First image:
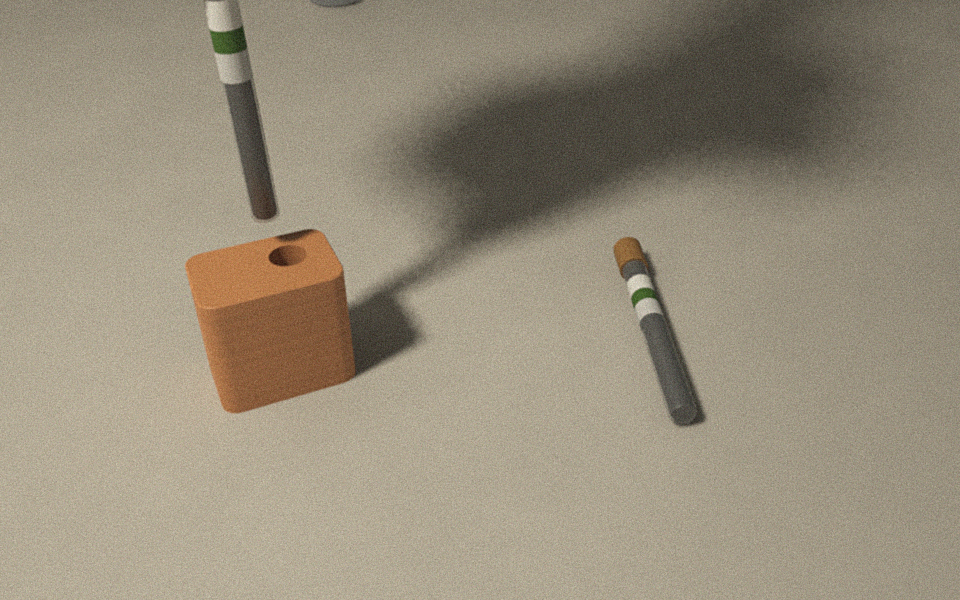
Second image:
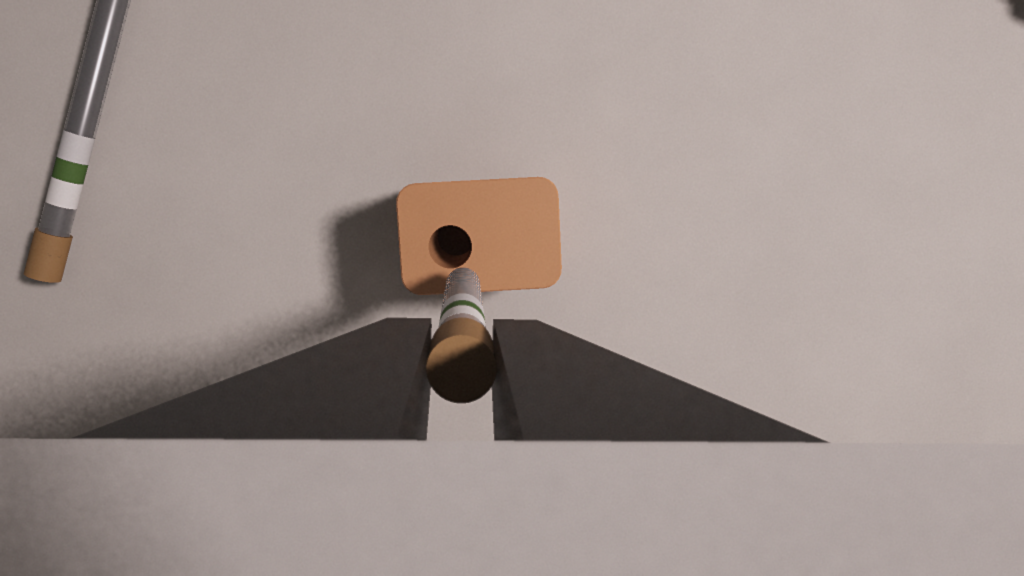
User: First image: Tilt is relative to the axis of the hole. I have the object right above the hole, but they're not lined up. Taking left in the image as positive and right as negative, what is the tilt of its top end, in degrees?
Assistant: 2°

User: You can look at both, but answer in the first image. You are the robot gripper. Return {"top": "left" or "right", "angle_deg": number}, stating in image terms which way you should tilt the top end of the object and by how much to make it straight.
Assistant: {"top": "right", "angle_deg": 2}

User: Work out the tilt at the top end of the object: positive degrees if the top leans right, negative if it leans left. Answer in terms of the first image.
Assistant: -2°

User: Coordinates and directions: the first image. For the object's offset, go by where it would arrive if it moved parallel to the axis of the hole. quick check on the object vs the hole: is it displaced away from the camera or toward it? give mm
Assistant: away from the camera, 8 mm

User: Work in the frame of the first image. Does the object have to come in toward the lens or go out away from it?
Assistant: in

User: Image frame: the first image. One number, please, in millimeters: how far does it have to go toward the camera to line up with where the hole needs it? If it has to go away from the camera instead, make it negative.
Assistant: +8 mm

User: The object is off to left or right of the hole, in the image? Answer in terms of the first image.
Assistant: Left

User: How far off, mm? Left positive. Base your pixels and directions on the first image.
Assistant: 4 mm

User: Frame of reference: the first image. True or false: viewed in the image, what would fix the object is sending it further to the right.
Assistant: True
